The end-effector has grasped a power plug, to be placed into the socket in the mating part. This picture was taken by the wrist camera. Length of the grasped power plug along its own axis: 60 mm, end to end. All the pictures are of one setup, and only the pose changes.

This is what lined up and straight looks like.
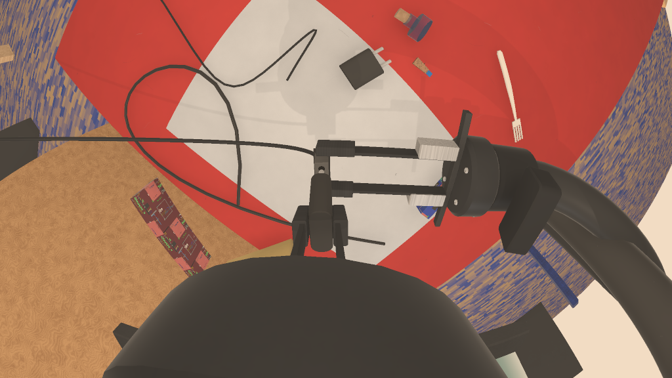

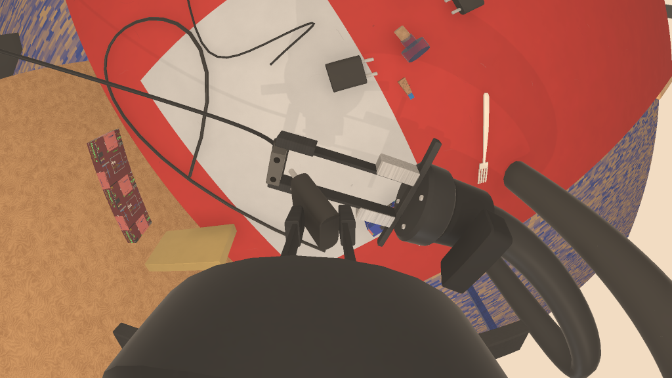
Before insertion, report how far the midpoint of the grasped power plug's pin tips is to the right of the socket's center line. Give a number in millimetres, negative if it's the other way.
+15.0
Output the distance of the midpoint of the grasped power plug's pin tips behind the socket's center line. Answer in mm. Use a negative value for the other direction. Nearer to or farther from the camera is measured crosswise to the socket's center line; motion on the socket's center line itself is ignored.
+0.2
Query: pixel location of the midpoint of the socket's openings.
[274, 170]

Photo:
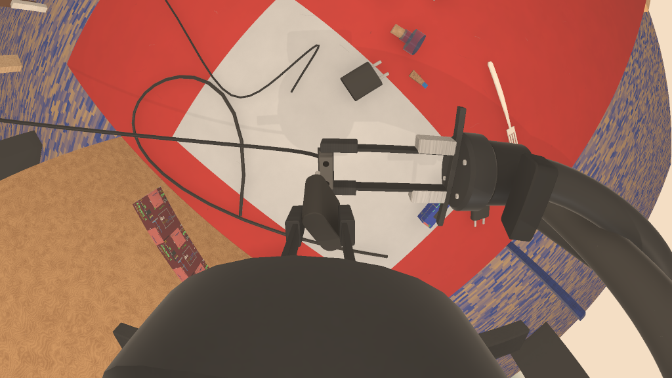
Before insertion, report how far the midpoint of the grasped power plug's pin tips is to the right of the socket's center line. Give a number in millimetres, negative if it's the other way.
-2.5
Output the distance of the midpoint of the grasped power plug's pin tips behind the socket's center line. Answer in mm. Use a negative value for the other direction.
+1.1
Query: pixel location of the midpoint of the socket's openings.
[326, 174]

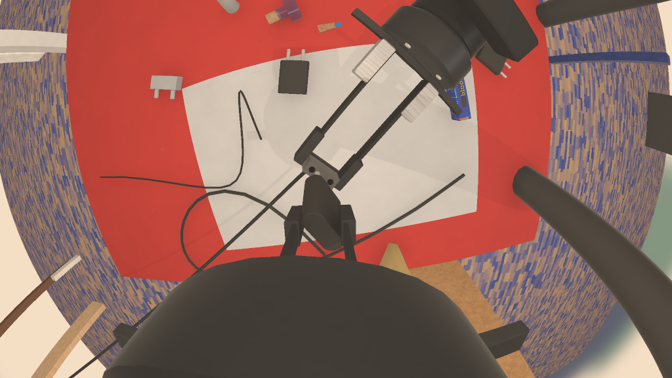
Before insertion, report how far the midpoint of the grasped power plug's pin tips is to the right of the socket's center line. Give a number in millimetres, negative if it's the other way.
+0.9
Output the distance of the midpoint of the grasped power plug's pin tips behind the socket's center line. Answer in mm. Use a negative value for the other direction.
+4.5
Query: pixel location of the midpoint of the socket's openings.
[321, 175]

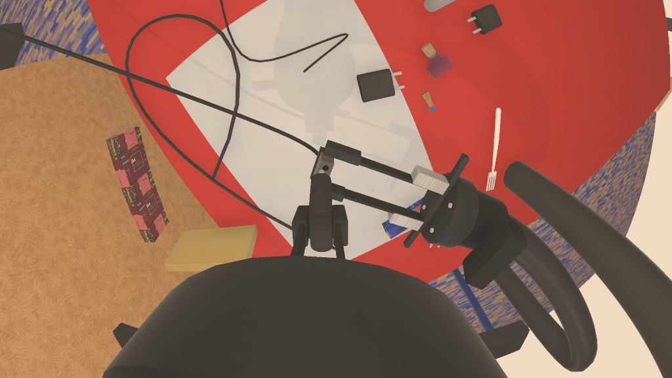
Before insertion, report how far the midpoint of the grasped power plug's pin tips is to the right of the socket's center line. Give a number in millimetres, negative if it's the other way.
-0.3
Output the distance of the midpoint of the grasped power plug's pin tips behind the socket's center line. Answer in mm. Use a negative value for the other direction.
-2.4
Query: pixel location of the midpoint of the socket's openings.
[322, 177]

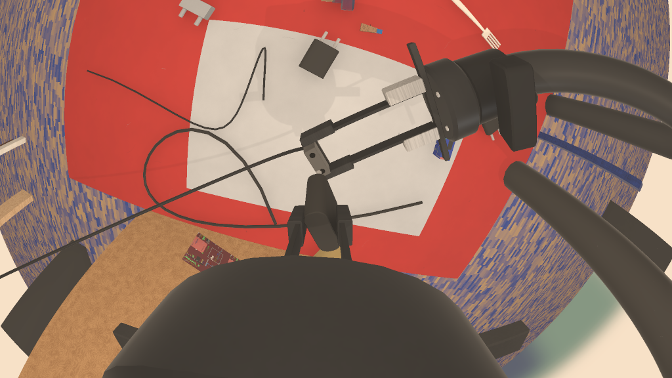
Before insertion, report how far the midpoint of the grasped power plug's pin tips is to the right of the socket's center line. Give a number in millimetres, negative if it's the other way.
+2.4
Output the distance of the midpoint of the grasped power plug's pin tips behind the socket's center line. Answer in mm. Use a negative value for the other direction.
+2.9
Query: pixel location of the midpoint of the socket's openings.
[317, 163]

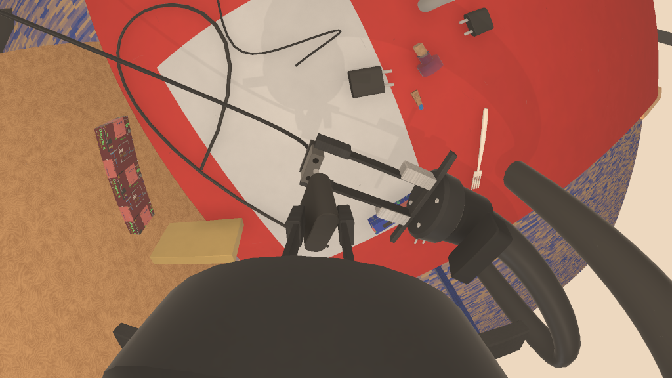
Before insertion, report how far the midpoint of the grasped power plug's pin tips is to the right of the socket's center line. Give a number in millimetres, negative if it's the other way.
+0.1
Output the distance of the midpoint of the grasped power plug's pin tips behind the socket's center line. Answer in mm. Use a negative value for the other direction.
-0.3
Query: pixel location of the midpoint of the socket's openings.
[312, 169]

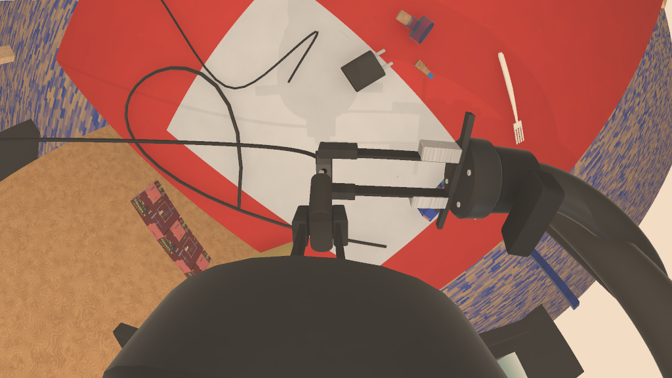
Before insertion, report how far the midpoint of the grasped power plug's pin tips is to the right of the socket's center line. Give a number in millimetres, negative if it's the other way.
-1.9
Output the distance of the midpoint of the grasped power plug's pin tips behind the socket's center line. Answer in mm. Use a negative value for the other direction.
-0.3
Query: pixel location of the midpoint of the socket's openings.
[324, 181]
